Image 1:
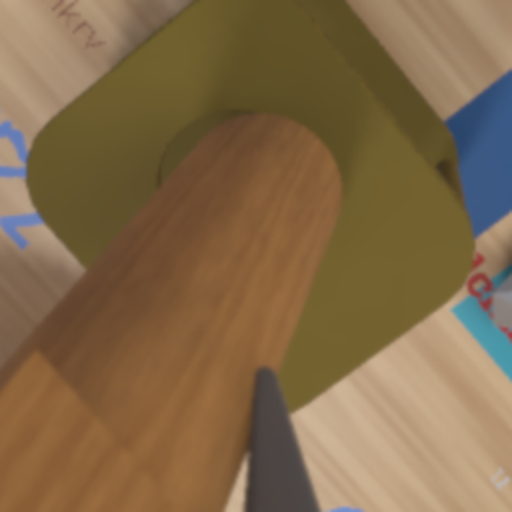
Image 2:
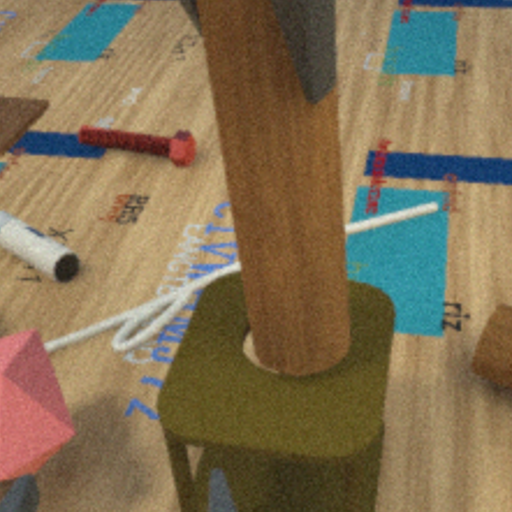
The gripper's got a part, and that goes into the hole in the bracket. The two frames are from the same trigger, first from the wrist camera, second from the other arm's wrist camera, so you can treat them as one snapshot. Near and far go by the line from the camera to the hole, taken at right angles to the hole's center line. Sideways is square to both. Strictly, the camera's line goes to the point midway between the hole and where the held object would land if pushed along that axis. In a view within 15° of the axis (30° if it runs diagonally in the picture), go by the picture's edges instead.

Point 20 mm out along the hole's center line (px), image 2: (288, 281)

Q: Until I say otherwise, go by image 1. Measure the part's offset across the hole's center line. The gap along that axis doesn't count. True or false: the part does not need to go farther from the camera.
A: False

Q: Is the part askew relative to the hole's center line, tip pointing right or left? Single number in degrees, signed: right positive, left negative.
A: 4

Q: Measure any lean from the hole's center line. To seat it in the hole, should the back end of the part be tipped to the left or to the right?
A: right
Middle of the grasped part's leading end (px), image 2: (301, 341)
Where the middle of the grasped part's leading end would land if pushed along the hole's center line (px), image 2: (301, 347)
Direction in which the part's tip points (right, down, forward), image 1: [0.11, -0.27, 0.96]
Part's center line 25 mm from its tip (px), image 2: (293, 264)
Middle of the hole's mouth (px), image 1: (236, 186)
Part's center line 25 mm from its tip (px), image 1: (231, 243)
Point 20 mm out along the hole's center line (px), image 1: (219, 225)
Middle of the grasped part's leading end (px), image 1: (263, 190)

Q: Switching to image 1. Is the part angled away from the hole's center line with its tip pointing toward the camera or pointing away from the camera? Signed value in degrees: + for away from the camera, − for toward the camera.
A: -3
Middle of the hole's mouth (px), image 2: (290, 338)
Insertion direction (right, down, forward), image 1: [0.03, -0.25, 0.97]

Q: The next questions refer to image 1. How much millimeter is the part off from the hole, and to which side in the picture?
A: 4.2 mm to the right

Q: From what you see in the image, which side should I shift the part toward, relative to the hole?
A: The left
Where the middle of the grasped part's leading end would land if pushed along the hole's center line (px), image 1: (264, 186)
